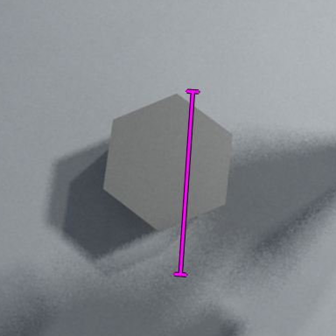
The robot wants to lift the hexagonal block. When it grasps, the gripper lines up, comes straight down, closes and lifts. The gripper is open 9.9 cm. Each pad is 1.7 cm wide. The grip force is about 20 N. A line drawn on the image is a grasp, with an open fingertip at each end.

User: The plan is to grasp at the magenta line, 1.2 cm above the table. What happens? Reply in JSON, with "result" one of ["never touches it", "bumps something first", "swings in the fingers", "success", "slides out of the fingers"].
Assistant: {"result": "success"}
